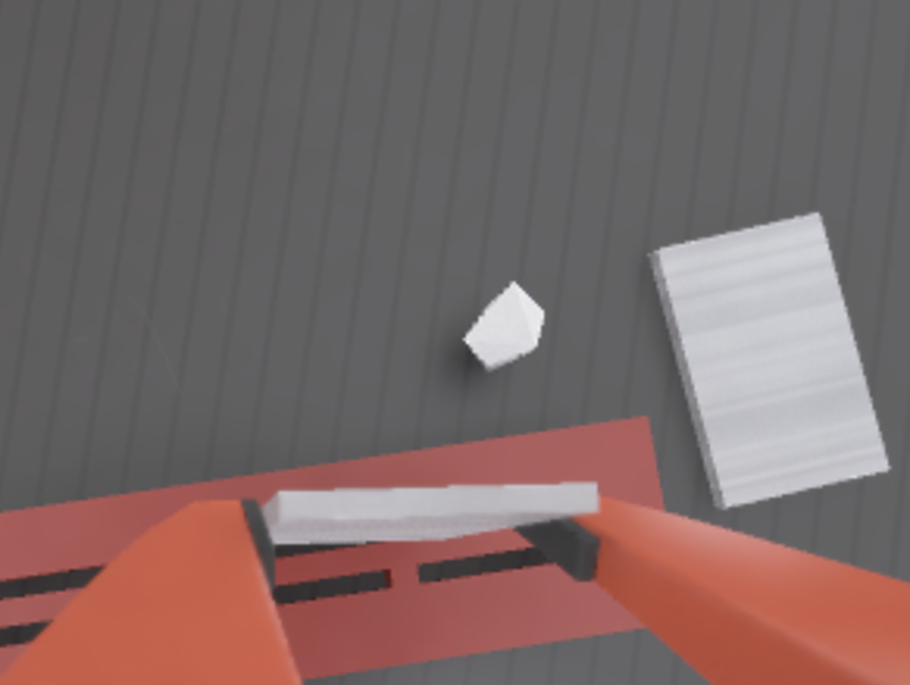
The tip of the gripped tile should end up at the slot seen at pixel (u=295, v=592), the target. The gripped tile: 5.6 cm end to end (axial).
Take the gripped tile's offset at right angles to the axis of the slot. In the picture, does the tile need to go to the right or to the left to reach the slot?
It needs to go to the left.
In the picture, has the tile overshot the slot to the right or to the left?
It has overshot to the right.
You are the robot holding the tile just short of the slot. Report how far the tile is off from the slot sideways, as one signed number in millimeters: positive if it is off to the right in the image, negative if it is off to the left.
+7 mm
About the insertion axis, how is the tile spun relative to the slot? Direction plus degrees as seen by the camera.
CW 7°
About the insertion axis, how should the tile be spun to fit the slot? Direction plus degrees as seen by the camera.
CCW 7°
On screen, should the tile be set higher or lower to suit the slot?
lower
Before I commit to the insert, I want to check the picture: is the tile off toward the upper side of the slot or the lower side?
It's off toward the upper side in the picture.
